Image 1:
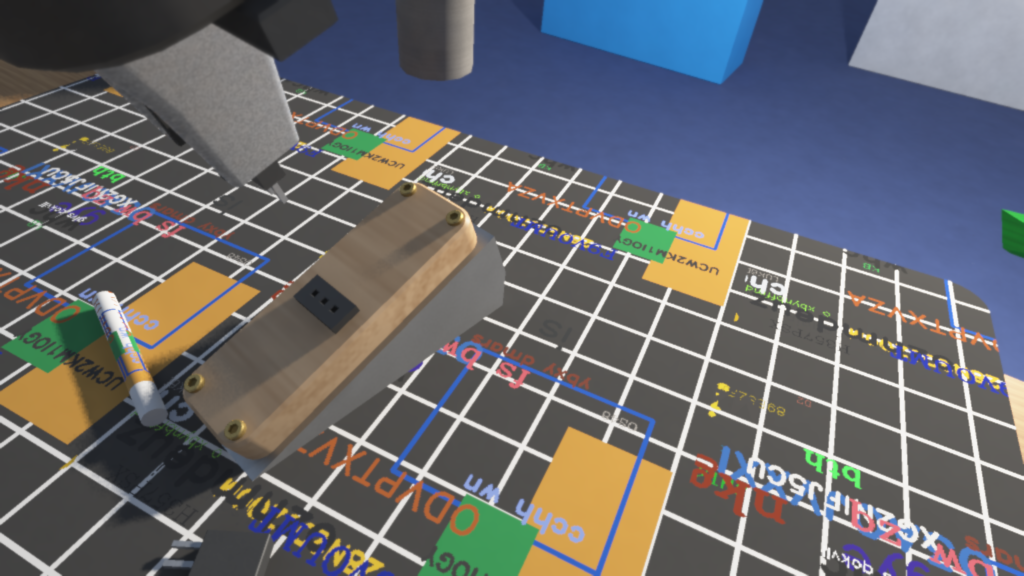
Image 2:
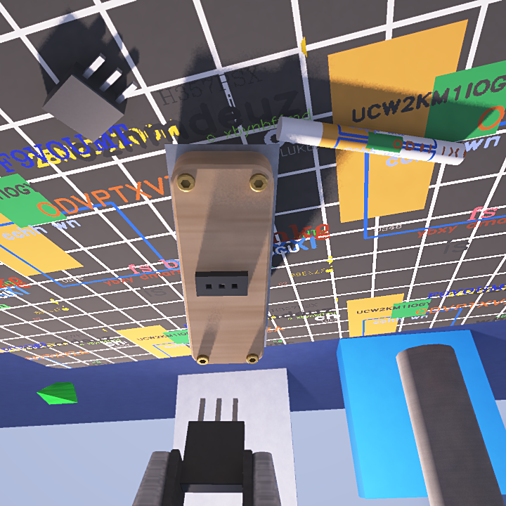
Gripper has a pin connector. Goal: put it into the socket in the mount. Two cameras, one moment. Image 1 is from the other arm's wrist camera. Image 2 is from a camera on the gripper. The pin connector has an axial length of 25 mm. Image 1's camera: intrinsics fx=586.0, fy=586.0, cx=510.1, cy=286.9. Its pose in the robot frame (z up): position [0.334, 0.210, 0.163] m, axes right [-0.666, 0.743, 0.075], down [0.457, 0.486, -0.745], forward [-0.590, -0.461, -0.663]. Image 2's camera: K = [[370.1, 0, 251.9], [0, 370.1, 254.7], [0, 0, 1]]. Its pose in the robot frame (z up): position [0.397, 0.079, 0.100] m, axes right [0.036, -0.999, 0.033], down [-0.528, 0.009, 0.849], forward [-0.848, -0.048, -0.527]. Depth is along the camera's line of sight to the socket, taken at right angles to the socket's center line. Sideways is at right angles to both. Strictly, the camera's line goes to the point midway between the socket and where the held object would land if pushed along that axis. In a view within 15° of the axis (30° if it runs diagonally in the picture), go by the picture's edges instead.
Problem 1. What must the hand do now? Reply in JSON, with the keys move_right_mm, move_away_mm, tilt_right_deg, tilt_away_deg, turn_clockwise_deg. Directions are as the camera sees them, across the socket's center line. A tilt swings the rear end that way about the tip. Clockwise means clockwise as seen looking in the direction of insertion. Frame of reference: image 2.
{"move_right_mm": -0.3, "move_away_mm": -7.6, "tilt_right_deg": 3, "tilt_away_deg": -2, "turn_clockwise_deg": 1}

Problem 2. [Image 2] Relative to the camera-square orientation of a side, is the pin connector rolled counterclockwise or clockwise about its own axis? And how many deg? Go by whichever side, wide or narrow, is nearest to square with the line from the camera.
counterclockwise, 6 degrees
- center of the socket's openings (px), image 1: [324, 300]
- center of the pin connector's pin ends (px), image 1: [272, 192]
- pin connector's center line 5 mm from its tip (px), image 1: [263, 178]
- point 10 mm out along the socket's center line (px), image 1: [309, 283]
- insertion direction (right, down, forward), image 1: [0.17, 0.53, 0.83]
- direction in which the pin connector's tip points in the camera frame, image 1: [0.12, 0.53, 0.84]
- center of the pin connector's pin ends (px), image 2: [219, 399]
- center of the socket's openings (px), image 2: [221, 286]
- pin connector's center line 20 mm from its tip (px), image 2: [213, 468]
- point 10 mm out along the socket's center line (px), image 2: [221, 304]
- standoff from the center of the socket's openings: 44 mm
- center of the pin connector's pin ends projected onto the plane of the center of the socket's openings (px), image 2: [222, 300]
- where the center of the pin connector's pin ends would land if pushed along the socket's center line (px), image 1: [342, 284]

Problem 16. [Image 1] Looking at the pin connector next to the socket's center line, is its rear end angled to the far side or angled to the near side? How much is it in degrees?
near side, 3 degrees
